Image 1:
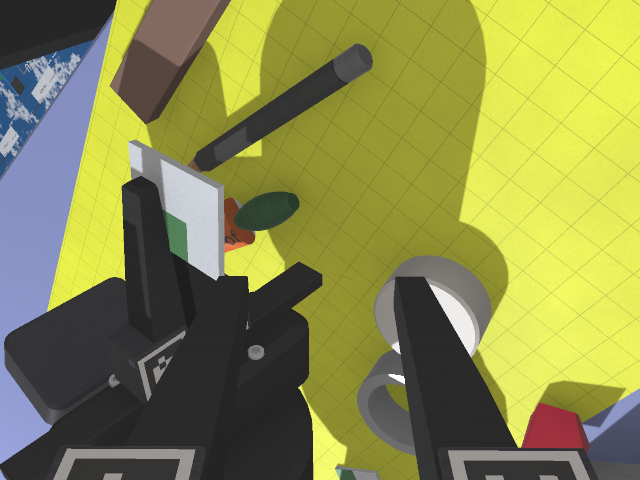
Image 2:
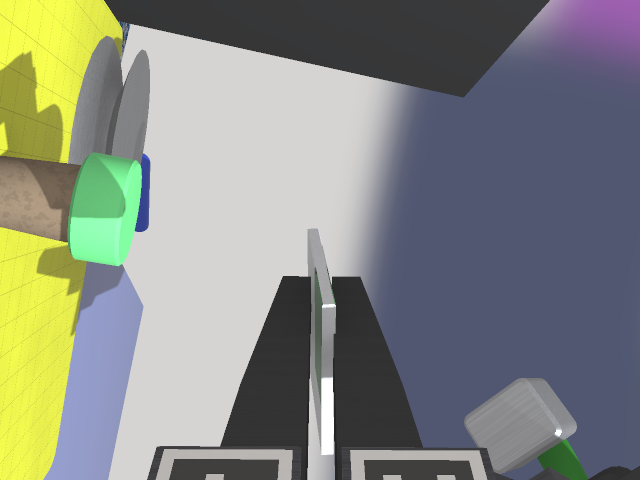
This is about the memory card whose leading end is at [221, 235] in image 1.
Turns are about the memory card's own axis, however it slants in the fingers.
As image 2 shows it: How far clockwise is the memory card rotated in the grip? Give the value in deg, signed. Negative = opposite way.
-6
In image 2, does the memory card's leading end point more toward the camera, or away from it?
Away
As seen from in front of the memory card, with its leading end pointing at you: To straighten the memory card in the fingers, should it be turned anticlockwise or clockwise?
Anticlockwise
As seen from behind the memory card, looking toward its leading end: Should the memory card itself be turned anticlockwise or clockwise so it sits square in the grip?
Clockwise
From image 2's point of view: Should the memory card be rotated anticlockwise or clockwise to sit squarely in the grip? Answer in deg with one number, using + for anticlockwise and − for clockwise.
-6
